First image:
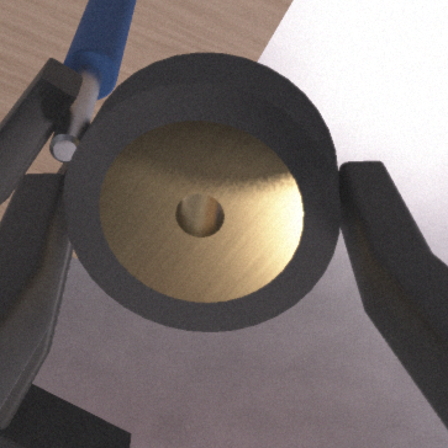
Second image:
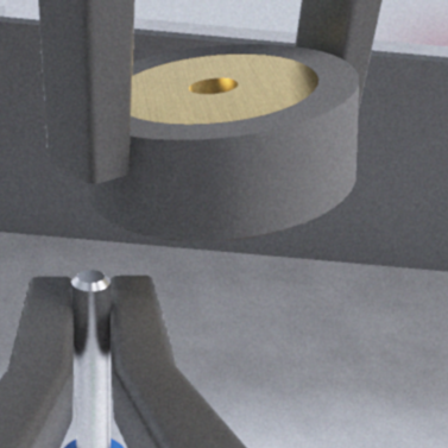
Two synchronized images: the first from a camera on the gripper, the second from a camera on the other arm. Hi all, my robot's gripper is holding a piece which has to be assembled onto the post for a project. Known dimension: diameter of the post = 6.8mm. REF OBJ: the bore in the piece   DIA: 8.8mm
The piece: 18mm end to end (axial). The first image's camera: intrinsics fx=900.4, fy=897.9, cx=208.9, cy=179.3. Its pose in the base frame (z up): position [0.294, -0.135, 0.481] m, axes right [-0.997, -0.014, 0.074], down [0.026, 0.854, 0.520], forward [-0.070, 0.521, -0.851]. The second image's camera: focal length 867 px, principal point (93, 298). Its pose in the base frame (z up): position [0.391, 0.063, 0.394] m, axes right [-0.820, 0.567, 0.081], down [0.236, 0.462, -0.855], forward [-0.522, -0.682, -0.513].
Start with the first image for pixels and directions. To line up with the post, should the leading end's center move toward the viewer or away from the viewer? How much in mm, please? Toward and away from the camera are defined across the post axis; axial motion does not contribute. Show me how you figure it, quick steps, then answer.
The first image: leading end at (210, 172), post at (65, 150)
The second image: leading end at (218, 181), post at (91, 276)
Let g be the gap along the axis, d the offset away from the first image's camera, and s the offset to the right in the first image
s ≈ 29.3 mm
In the first image it looks -4.4 mm out along the axis: 0.47 g + 0.87 d - 0.15 s = -4.4
In the second image it looks 17.6 mm out along the axis: 0.87 g - 0.45 d + 0.2 s = 17.6
Solving: g = 10.5 mm, d = -5.7 mm
Final answer: 5.7 mm away

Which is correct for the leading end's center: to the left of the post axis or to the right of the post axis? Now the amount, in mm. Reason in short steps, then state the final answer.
Leading end at (210, 172), post at (65, 150)
Gap along the axis ≈ 10.4 mm
Pushed straight on, it lands at (210, 149)
Its miss has a component of 143.1 px to the right
Scale that way ≈ 4.88 px/mm
Offset = 143.1 / 4.88 = 29.3 mm
Final answer: 29.3 mm right

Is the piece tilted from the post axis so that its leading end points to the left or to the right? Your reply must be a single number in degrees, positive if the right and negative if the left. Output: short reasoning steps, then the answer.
Leading end at (210, 172)
10 mm back along its center line: (204, 195)
If it were straight, that would be at (210, 198)
The difference has a component of 5.8 px to the left
At about 5.37 px/mm, that's 5.8 / 5.37 = 1.1 mm
Its tail end leans asin(1.1 / 10) = 6° that way, so its leading end points to the right
Final answer: 6

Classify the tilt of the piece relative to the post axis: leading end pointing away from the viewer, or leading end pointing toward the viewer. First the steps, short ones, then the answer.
Leading end at (210, 172)
10 mm back along its center line: (204, 195)
If it were straight, that would be at (210, 198)
The difference has a component of 1.9 px toward the viewer
At about 4.71 px/mm, that's 1.9 / 4.71 = 0.4 mm
Its tail end leans asin(0.4 / 10) = 2° that way, so its leading end points away from the viewer
Final answer: away
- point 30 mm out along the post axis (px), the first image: (41, 226)
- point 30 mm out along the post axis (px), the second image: (88, 112)
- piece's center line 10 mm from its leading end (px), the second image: (216, 130)
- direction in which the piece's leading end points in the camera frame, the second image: [0.13, 0.85, 0.52]
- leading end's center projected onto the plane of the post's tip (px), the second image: (215, 230)

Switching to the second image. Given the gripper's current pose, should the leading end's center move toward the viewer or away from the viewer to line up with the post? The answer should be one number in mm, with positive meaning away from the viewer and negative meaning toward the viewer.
-19.4
